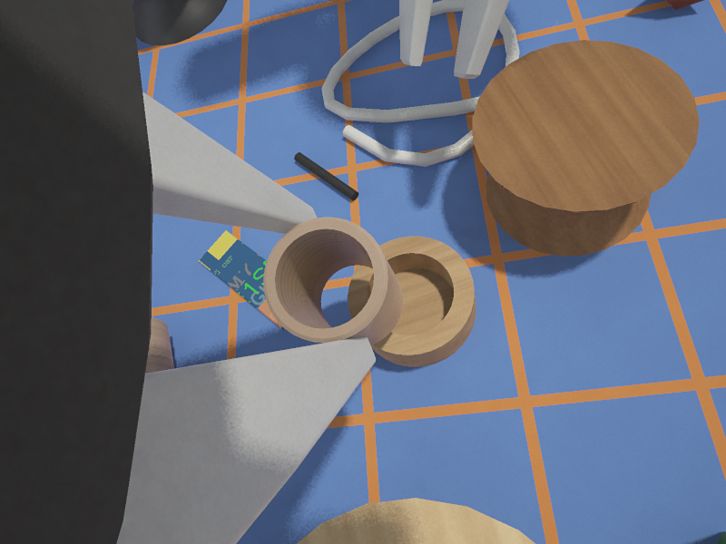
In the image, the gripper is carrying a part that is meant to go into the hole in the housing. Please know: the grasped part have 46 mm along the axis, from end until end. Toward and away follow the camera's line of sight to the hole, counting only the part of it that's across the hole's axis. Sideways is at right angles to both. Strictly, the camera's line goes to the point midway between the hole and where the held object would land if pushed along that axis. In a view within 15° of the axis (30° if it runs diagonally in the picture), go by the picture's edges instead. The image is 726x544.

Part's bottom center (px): (356, 301)
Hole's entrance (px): (409, 292)
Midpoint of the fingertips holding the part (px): (337, 285)
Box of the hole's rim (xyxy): [366, 253, 453, 335]
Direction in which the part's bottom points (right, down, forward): [0.15, 0.16, 0.98]
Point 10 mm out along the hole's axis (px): (404, 281)
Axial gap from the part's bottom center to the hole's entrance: 11 mm
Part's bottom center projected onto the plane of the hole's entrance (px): (364, 312)
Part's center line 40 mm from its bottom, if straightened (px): (316, 242)

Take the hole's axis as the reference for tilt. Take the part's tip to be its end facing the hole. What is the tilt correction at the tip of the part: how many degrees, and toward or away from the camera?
15.0° toward the camera

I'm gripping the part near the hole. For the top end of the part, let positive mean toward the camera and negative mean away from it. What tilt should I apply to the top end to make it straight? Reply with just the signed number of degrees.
-15.0

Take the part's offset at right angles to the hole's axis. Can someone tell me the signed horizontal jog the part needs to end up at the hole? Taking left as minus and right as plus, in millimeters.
+16 mm

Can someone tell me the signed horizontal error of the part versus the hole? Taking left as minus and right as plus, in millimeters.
-16 mm
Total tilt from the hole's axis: 15.1 deg
